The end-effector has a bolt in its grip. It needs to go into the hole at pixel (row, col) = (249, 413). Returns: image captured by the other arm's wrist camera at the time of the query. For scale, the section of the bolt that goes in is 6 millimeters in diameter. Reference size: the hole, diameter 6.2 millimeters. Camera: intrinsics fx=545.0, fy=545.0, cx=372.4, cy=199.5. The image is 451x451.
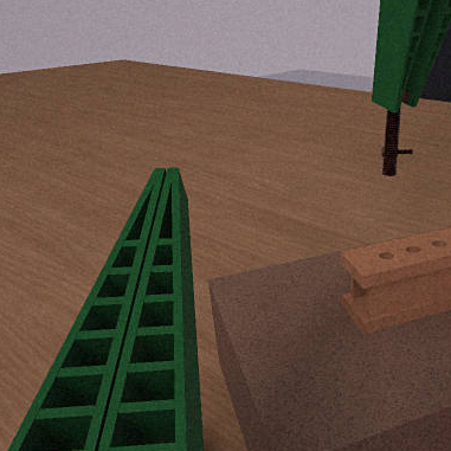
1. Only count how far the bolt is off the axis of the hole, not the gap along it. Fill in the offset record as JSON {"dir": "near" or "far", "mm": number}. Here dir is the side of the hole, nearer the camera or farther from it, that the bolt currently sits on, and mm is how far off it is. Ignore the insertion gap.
{"dir": "far", "mm": 2.5}
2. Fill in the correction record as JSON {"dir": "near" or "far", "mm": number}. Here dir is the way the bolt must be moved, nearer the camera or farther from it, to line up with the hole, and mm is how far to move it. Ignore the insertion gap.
{"dir": "near", "mm": 2.5}
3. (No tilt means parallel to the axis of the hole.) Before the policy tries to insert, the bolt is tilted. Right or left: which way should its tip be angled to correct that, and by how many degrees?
Right, 4 degrees
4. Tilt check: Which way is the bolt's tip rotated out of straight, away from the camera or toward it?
The tip is rotated 6° toward the camera.
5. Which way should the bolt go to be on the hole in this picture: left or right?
right
